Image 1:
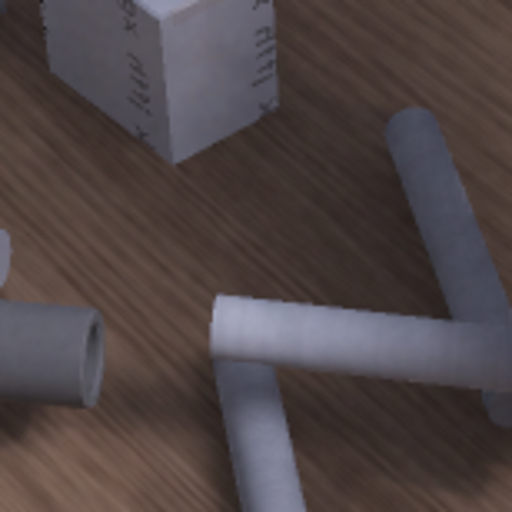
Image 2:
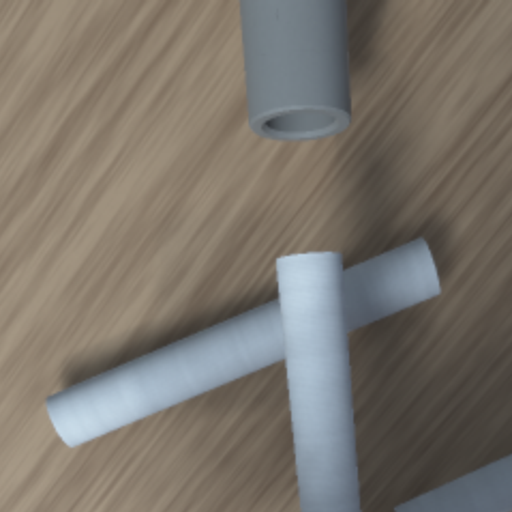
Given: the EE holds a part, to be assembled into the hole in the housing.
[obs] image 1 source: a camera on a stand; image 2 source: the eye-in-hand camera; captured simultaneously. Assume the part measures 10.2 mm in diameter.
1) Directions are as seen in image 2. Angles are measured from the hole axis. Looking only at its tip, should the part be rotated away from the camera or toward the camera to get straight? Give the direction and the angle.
Away from the camera, 3°

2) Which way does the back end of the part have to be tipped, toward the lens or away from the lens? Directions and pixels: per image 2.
Toward the lens

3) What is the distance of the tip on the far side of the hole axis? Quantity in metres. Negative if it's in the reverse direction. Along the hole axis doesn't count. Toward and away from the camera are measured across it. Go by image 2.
-0.0093

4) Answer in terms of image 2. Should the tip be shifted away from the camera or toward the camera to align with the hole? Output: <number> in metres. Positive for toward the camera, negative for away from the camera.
-0.0093
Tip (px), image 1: [215, 326]
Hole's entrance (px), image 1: [94, 359]
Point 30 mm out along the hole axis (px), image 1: [278, 376]
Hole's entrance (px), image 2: [300, 126]
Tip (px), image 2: [308, 257]
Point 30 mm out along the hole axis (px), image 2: [313, 329]
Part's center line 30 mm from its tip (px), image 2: [325, 454]
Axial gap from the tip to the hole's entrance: 0.0203 m
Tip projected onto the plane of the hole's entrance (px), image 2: [299, 105]
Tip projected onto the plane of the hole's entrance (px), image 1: [88, 315]

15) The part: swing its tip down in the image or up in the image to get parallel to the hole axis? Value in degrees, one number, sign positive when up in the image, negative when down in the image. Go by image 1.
-1
